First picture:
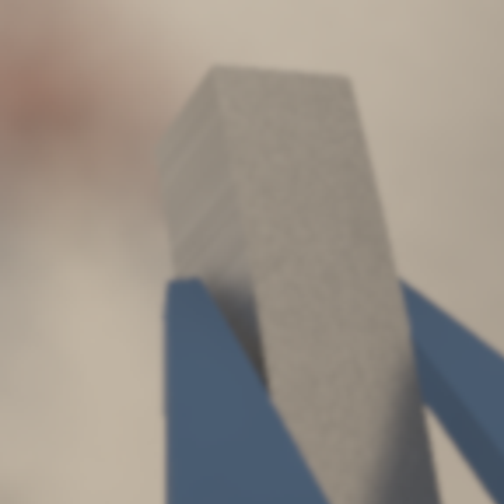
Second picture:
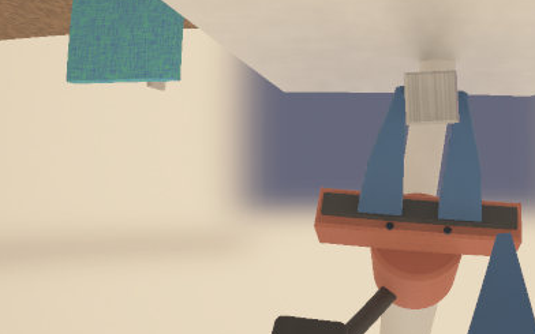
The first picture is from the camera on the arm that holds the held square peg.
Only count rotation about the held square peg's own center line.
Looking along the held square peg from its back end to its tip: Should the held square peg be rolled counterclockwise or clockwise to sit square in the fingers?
counterclockwise
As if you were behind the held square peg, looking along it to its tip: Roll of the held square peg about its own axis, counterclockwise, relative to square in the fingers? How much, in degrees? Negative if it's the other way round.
-8
